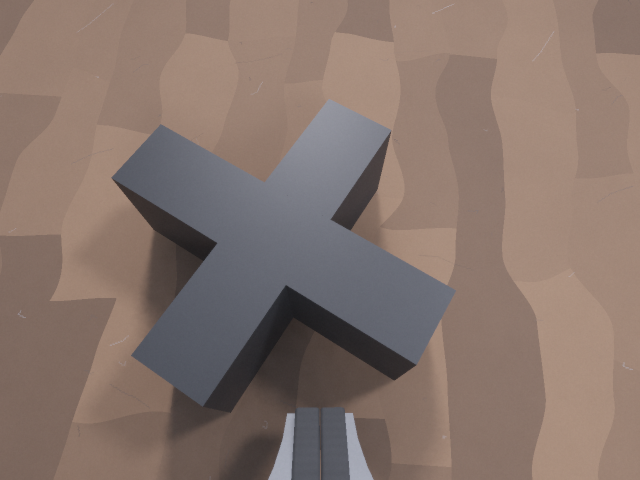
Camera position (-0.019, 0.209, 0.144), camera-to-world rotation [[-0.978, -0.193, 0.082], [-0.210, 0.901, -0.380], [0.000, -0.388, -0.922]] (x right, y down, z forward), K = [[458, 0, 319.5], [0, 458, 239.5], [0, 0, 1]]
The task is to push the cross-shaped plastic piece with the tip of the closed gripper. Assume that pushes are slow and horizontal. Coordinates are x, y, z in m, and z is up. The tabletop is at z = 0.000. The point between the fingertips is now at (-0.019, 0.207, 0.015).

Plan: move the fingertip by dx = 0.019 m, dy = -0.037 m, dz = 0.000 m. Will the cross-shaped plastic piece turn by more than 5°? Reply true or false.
false
